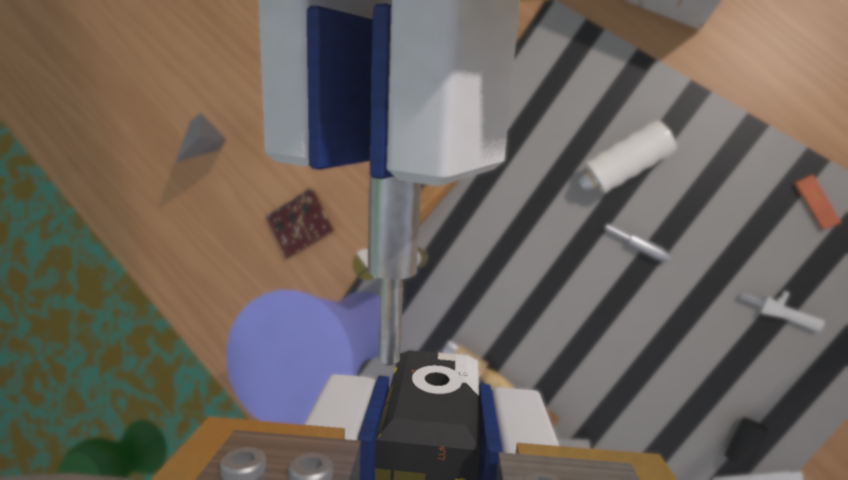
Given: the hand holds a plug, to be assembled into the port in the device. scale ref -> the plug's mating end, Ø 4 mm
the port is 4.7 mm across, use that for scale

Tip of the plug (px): (389, 361)
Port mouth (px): (437, 379)
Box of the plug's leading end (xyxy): [381, 357, 396, 365]
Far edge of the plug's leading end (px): (389, 357)
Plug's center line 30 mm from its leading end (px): (394, 203)
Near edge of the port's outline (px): (437, 386)
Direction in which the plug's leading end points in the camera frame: [-0.05, 0.96, 0.29]
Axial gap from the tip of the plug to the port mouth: 3 mm
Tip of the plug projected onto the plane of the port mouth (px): (388, 373)
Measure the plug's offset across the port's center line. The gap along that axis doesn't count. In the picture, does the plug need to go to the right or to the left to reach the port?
It needs to go to the right.
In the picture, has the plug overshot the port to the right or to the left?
It has overshot to the left.
